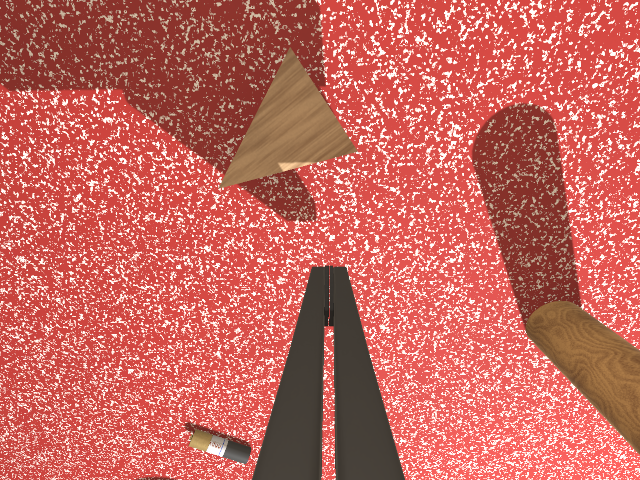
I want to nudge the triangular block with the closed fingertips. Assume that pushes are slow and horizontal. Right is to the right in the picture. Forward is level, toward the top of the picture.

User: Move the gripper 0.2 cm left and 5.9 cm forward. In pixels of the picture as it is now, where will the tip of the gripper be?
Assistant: (324, 136)

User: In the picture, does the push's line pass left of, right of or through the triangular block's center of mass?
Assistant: Right of it

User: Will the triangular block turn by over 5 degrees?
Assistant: Yes.

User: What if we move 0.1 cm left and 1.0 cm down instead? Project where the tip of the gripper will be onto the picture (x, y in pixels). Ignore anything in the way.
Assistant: (327, 263)

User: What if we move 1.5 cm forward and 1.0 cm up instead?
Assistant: (329, 251)
